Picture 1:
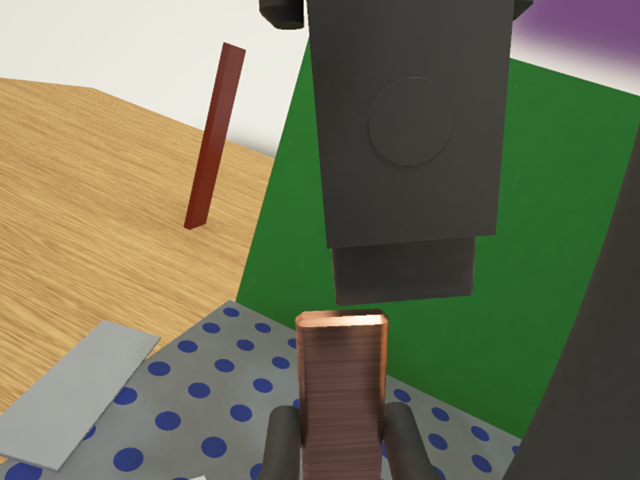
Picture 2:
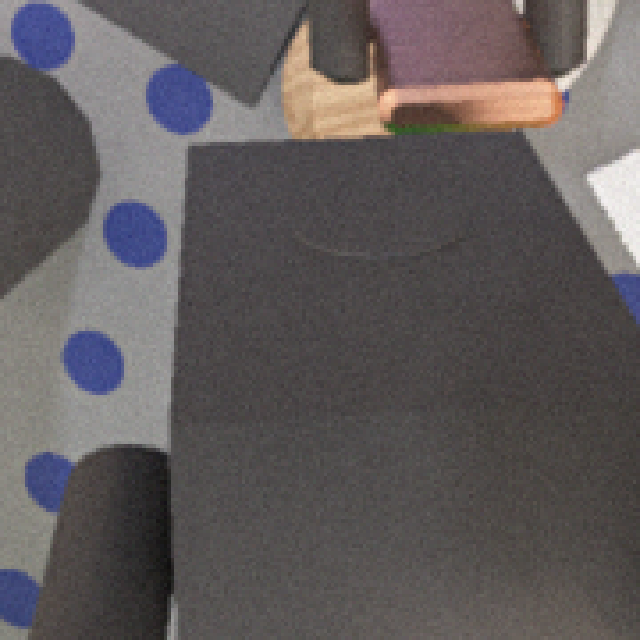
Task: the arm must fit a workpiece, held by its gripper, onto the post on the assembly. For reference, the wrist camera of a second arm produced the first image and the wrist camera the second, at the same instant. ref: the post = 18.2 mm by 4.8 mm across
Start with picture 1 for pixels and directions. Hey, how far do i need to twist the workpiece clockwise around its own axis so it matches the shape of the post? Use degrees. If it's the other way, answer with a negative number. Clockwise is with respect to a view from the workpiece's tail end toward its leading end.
-1.8
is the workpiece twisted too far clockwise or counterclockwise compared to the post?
clockwise
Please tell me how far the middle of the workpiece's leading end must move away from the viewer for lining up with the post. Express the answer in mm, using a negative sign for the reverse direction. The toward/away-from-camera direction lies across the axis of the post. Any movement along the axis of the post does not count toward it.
-10.8
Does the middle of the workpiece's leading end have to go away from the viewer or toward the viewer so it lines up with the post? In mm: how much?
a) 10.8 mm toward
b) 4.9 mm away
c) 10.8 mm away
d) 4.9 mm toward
a
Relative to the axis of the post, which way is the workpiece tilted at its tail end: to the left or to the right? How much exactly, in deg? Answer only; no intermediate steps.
left, 3.7°
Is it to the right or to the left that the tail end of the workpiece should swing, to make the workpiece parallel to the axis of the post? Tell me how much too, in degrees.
right, 3.7°
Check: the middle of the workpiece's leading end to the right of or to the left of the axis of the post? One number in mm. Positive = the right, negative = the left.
+11.1
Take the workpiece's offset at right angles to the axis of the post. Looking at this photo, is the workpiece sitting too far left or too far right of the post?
It's sitting too far right.
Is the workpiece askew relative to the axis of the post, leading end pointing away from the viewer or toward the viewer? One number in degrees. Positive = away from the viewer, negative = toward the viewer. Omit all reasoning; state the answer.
+0.7
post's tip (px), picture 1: (342, 313)
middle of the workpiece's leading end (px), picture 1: (398, 284)
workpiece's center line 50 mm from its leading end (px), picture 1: (395, 22)
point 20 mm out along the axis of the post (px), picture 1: (342, 215)
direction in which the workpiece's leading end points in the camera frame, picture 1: [0.08, 0.92, 0.38]
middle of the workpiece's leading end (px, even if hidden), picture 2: (345, 207)
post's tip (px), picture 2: (471, 111)
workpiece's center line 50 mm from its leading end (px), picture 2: (405, 491)
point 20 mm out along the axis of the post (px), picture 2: (494, 185)
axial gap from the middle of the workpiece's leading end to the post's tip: 1.0 mm
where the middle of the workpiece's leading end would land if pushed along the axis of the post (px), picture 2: (345, 203)
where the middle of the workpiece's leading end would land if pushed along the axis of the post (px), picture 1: (398, 289)
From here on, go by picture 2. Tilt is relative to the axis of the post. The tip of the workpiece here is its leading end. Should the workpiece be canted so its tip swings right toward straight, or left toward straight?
Right
